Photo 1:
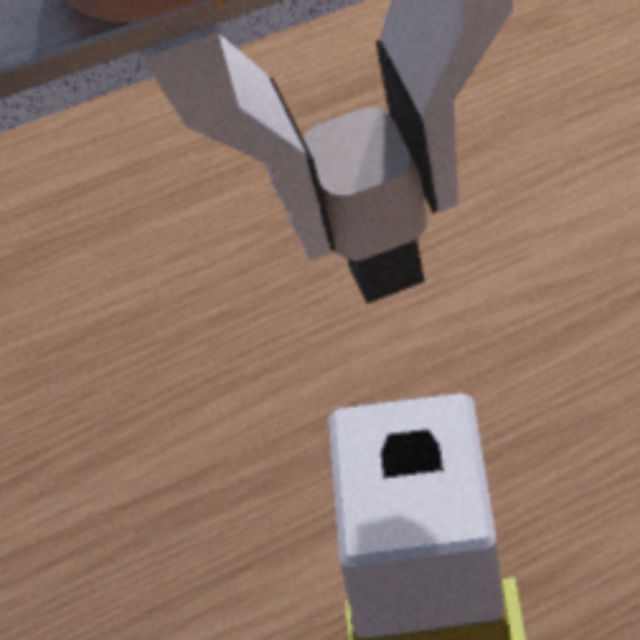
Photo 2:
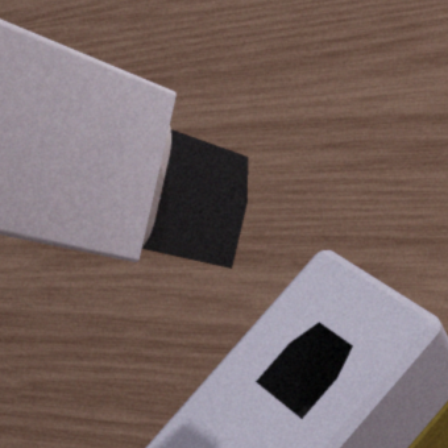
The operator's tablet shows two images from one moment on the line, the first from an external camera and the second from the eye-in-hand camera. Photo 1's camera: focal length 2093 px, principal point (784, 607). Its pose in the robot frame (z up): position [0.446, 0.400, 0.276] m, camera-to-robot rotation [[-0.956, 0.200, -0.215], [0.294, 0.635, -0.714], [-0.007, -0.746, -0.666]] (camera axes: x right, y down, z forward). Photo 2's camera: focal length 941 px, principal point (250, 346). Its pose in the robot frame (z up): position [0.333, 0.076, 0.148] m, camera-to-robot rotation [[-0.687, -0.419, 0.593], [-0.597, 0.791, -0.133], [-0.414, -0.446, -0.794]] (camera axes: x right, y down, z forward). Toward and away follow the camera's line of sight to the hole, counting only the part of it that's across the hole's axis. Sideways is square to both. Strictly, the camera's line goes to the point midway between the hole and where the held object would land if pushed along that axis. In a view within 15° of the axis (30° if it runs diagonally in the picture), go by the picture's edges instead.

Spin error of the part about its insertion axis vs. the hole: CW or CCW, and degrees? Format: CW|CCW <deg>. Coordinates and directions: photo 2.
CCW 15.7
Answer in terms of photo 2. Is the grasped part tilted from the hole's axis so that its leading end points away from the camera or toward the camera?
Away
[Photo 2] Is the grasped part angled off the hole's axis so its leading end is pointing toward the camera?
No
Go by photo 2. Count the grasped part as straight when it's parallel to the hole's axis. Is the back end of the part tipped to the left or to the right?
left
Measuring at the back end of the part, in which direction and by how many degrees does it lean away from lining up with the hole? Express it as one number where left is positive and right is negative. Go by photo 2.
+25.1°
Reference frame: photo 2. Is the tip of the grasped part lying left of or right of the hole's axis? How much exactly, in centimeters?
0.45 cm right
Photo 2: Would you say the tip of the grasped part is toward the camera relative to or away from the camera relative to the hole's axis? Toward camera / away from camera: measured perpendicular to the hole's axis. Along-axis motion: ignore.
Away
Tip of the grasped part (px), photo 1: (381, 264)
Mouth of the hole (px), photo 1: (410, 452)
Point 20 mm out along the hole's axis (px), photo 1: (398, 373)
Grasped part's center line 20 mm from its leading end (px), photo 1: (368, 205)
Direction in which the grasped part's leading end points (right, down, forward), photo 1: [-0.06, 0.39, 0.92]
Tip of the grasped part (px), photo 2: (215, 208)
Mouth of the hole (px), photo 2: (307, 366)
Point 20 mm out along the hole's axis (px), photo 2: (260, 311)
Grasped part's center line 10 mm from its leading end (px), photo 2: (161, 192)
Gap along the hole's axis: 4.26 cm
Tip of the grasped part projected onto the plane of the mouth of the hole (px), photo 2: (324, 346)
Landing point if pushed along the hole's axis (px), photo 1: (409, 439)
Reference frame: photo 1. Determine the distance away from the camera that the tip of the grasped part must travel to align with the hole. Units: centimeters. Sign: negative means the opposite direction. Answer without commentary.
-0.46
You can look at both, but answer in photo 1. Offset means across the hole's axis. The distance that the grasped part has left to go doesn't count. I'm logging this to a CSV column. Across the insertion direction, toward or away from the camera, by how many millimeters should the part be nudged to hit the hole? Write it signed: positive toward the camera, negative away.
4.6
